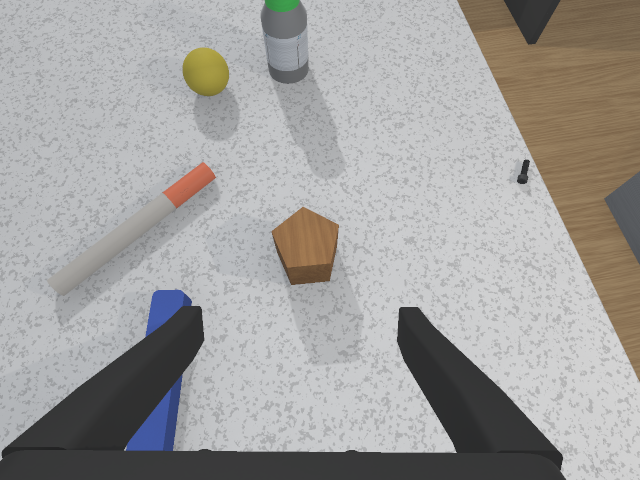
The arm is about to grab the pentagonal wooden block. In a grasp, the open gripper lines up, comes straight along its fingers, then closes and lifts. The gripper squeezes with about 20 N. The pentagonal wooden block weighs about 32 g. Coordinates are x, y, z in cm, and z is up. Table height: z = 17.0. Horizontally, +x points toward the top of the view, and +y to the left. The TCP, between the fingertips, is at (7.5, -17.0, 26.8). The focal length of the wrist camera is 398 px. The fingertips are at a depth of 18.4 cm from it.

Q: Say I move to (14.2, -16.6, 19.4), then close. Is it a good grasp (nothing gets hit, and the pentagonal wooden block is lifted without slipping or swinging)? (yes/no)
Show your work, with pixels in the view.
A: Open fingertips: (237, 250) and (366, 251)
Their height above the table: 2.4 cm
Way in: clear.
The fingers overlap it by 2.1 cm from their tips.
Width at the pads: 4.2 cm
Once gripped, the pads press on it about 20° from head-on.
Weight: about 32 g
Center of mass: (307, 248)
The pads can hold that.
Answer: yes
